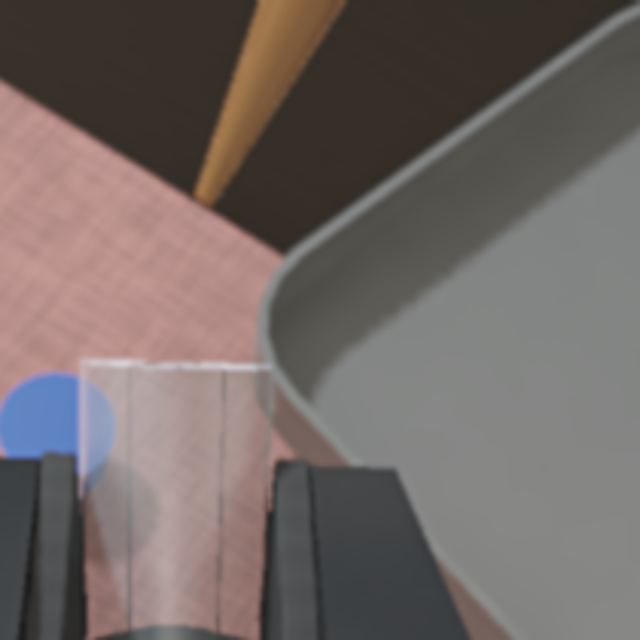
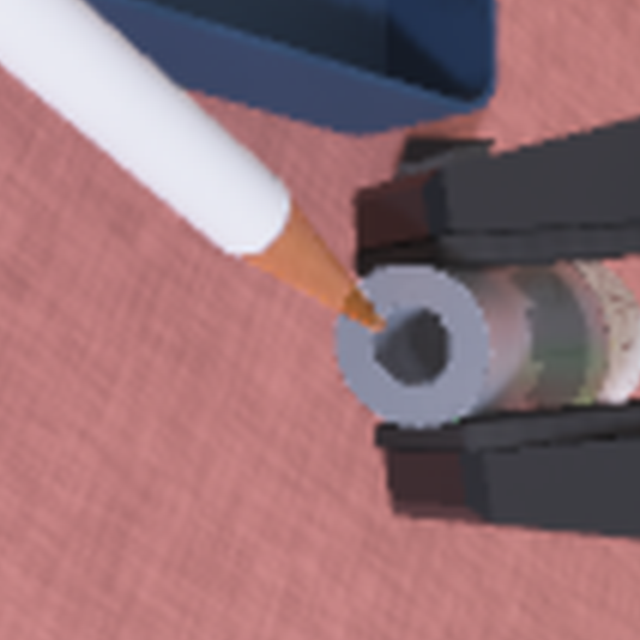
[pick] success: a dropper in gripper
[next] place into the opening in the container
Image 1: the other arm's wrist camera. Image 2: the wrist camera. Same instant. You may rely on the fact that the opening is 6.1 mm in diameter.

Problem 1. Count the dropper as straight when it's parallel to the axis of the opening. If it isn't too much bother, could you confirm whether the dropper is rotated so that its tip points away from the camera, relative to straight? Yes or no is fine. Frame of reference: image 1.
No
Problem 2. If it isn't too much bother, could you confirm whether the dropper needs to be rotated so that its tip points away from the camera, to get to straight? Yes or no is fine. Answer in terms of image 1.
Yes
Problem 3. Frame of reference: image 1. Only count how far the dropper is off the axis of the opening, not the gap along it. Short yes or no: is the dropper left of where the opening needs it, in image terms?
No
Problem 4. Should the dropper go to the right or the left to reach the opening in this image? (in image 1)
The left
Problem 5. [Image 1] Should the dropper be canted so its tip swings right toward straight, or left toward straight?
Right
